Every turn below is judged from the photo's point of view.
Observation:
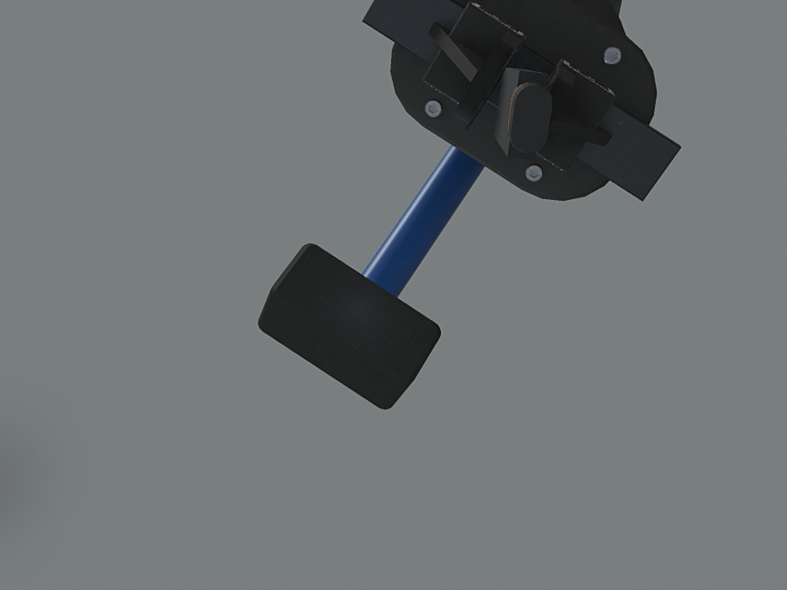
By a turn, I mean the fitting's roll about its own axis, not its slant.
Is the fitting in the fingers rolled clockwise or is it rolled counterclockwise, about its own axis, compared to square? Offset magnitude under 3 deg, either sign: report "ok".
counterclockwise
